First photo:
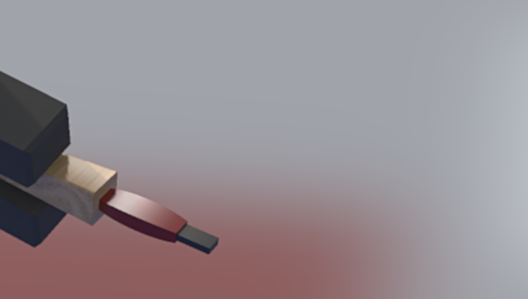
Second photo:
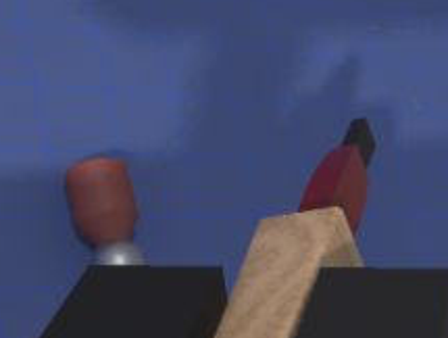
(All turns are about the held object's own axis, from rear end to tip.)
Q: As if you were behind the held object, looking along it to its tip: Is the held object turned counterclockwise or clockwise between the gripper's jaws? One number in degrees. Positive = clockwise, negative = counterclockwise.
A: -13
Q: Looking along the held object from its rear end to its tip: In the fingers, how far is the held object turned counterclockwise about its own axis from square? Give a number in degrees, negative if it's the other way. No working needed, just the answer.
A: 13
